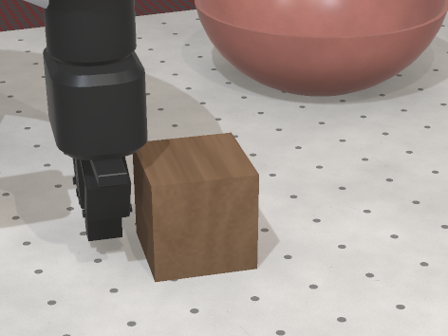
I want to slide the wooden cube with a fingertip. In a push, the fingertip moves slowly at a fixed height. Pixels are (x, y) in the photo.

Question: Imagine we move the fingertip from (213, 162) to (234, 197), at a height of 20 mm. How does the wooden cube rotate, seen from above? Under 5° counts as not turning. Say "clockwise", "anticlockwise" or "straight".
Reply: clockwise
